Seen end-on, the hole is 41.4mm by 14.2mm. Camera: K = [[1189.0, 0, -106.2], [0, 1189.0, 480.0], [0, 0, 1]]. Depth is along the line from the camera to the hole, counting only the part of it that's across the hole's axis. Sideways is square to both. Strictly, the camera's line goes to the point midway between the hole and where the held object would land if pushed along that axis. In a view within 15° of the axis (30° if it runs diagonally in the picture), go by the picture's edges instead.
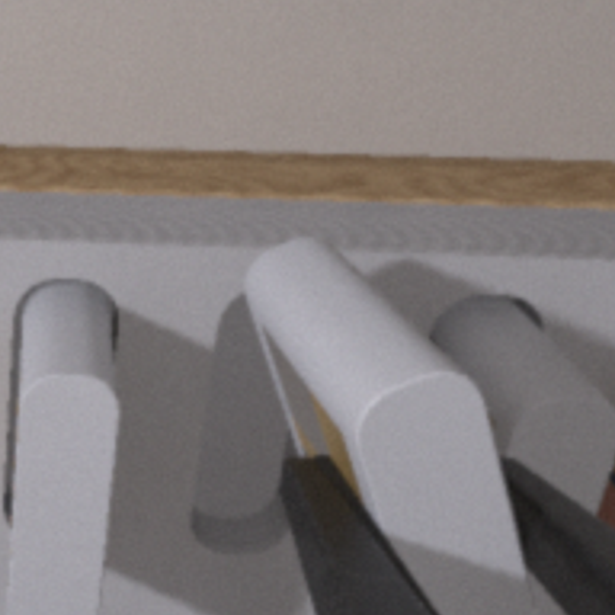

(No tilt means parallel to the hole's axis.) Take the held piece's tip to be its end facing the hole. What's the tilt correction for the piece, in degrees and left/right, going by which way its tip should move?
6° right
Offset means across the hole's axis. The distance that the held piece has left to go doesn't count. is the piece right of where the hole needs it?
yes
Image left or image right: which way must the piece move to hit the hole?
Image left
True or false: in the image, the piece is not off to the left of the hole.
True
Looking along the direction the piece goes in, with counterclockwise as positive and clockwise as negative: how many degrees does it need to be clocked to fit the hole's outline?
-25°
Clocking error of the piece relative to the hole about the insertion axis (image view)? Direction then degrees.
CCW 25 deg
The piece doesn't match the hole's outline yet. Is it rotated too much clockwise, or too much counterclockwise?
It's rotated too much counterclockwise.
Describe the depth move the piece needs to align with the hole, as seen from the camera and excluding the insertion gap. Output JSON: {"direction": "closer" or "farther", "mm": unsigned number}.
{"direction": "farther", "mm": 9.4}
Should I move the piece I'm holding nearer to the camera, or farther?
I should move it farther.
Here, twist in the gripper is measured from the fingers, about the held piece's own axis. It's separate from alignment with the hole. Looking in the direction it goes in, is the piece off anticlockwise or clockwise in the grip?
anticlockwise
